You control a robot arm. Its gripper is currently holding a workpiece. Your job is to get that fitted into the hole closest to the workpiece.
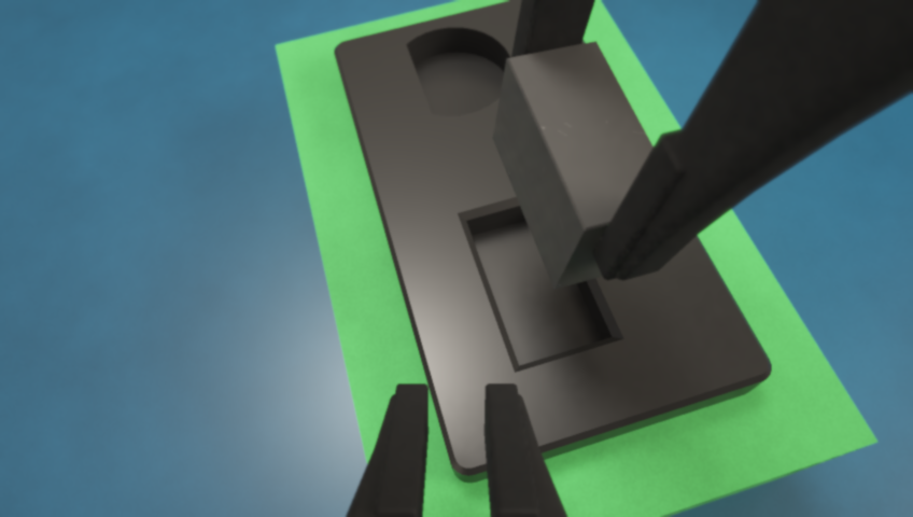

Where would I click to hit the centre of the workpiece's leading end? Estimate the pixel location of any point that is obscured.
(561, 200)

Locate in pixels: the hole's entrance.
(535, 272)

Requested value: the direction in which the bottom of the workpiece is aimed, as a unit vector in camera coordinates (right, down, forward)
[-0.06, 0.44, 0.90]

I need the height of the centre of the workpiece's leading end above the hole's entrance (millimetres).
34.1

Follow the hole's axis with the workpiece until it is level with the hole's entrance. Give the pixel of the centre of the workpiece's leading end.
(548, 270)

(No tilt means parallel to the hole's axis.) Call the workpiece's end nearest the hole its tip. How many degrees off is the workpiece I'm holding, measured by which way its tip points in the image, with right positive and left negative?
-6°

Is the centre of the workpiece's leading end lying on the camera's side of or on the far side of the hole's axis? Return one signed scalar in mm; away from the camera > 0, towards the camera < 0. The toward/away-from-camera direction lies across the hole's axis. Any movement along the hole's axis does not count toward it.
1.2

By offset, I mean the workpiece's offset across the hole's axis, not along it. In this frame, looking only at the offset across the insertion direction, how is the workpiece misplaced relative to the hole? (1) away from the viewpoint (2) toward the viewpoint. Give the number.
1

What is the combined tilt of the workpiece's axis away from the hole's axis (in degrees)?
6
